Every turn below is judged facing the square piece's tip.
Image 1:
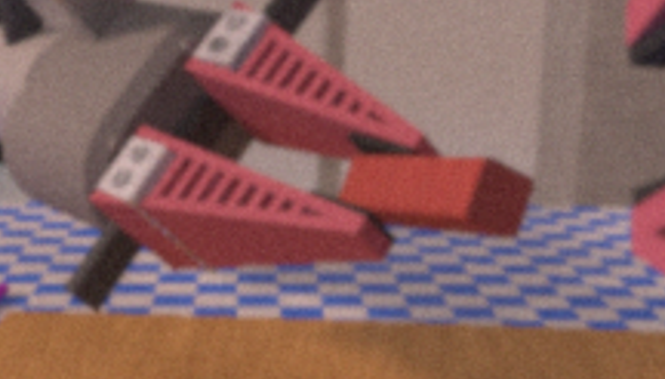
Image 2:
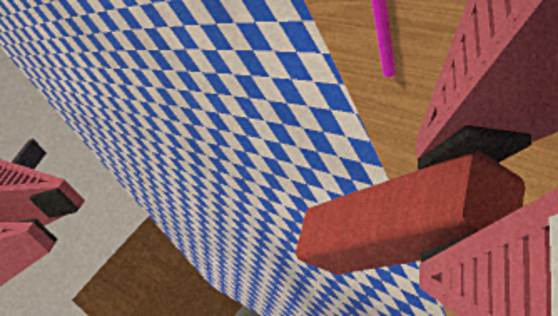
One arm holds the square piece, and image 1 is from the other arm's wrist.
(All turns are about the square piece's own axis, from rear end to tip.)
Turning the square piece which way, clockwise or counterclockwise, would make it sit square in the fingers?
Clockwise

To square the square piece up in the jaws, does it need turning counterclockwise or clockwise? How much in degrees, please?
Clockwise, 15.6°

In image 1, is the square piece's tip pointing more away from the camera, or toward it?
Toward
